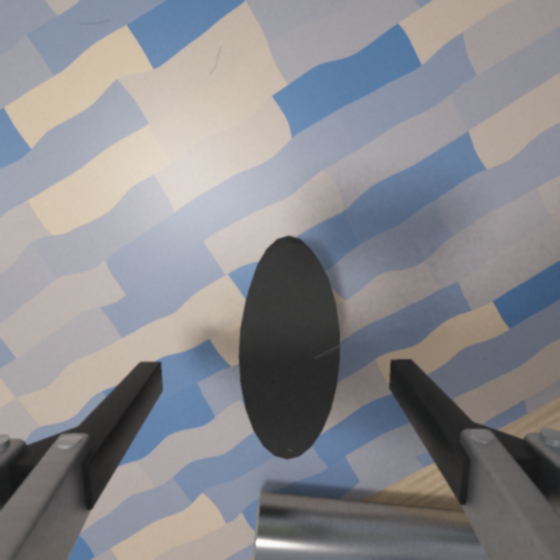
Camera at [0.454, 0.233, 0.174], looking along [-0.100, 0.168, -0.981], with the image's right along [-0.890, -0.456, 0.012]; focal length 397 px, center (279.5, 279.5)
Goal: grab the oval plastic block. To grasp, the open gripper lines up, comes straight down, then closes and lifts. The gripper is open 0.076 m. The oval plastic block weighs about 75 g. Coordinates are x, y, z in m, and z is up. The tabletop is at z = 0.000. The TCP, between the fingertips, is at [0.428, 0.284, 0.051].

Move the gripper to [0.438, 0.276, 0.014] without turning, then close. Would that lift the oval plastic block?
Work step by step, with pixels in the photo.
Open fingertips: [171, 312] and [353, 311]
Their height above the table: 0.014 m
Way in: clear.
The fingers overlap it by 0.017 m from their tips.
Width at the pads: 0.037 m
Once gripped, the pads press on it head-on.
Weight: about 75 g
Center of mass: [288, 343], 0.013 m horizontally from the middle of where it's gripped
The pads can hold that.
Answer: Yes.
